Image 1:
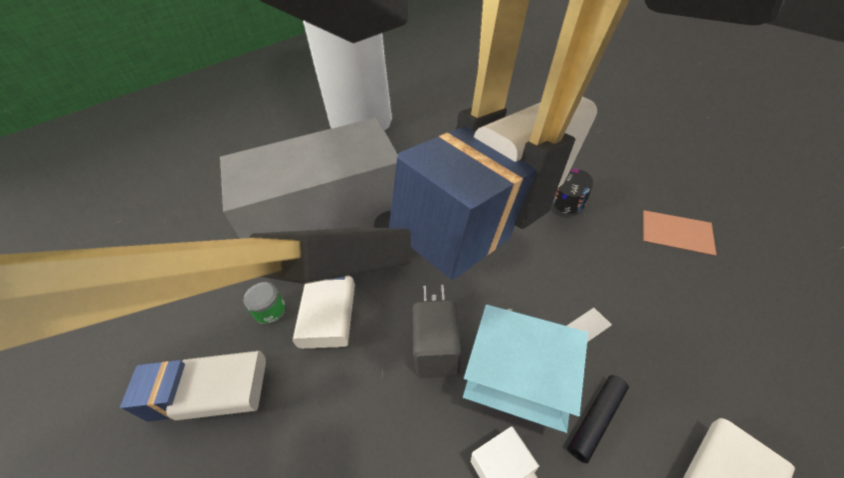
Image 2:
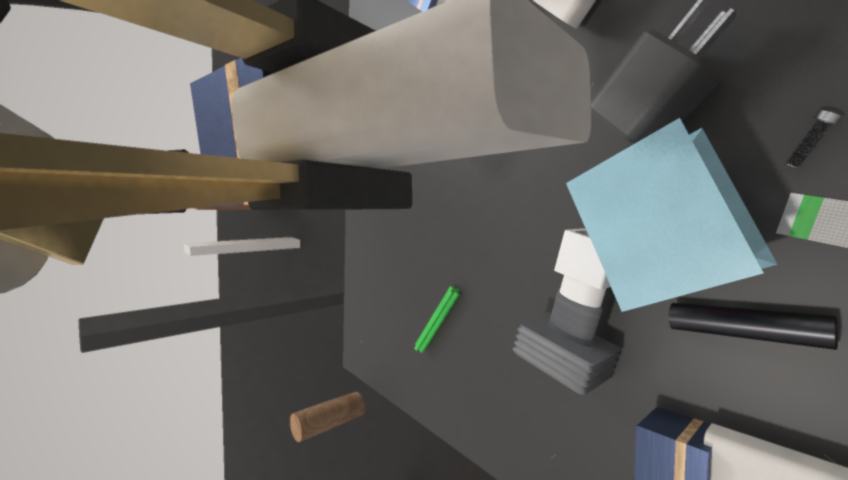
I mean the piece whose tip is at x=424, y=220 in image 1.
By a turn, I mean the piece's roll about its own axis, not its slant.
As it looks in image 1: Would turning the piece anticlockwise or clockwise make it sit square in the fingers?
anticlockwise

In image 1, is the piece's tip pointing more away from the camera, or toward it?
toward
